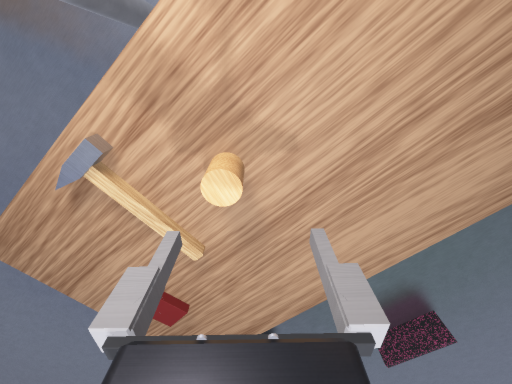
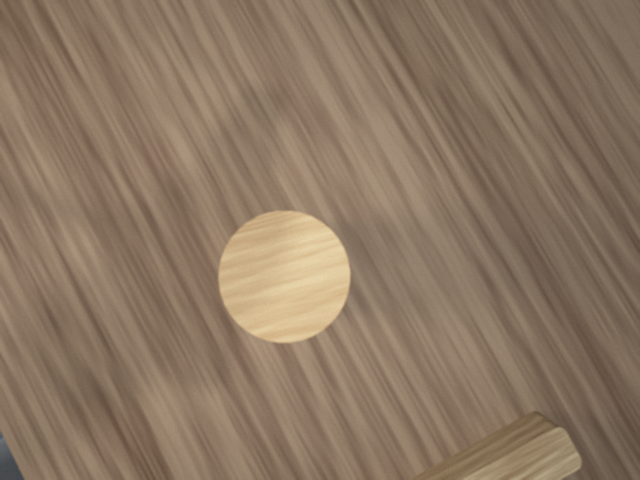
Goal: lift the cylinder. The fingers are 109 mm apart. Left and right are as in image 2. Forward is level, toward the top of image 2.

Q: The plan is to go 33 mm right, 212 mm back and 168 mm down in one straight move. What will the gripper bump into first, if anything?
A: Nothing
